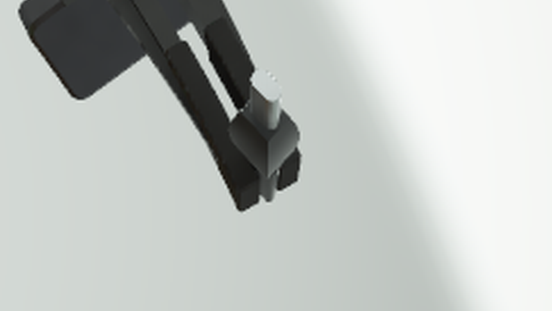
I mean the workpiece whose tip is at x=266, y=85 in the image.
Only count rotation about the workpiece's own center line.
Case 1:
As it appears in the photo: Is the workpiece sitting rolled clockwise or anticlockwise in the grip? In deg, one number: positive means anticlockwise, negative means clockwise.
+17
